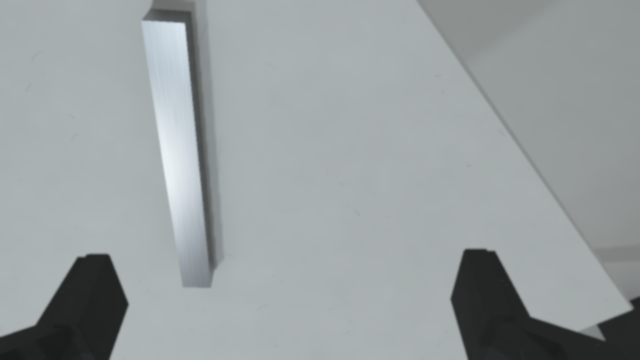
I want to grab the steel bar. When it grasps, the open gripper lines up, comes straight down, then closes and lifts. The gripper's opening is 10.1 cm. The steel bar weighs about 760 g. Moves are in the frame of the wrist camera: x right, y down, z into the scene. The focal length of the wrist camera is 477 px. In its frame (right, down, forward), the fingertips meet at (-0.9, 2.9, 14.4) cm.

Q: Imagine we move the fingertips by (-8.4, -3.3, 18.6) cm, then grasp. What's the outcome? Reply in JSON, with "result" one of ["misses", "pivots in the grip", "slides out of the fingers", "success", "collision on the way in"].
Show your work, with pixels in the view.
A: Open fingertips: (112, 175) and (258, 174)
Their height above the table: 1.1 cm
Way in: clear.
The fingers overlap it by 0.8 cm from their tips.
Width at the pads: 2.4 cm
Once gripped, the pads press on it about 5° from head-on.
Weight: about 760 g
Center of mass: (186, 174), 0.1 cm horizontally from the middle of where it's gripped
The pads can hold that.
Answer: {"result": "success"}
